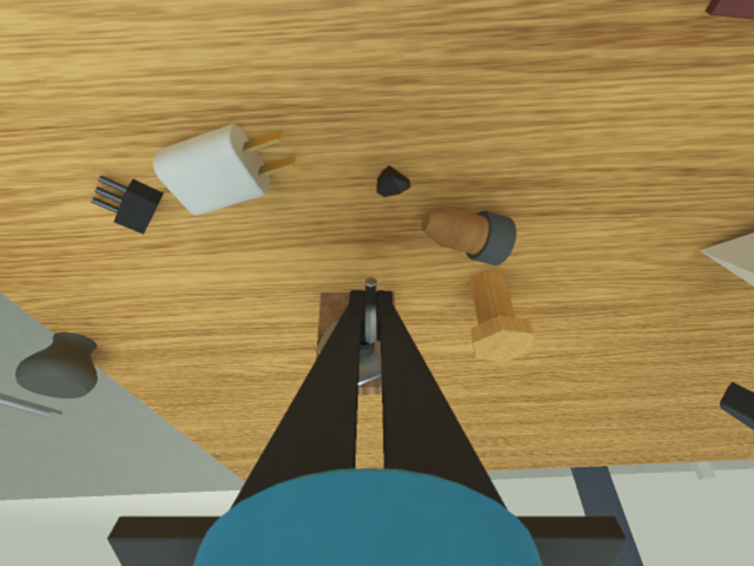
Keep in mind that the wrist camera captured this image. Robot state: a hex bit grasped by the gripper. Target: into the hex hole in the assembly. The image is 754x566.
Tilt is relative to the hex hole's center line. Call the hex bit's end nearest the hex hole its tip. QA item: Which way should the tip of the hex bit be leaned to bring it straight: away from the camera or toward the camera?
The tip should be leaned 3° away from the camera.
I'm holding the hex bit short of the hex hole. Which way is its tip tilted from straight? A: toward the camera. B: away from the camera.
A
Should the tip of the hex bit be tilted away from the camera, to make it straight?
Yes
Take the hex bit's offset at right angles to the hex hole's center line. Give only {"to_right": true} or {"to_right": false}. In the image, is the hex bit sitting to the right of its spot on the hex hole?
{"to_right": true}
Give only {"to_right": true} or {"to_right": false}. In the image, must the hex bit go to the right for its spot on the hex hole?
{"to_right": false}
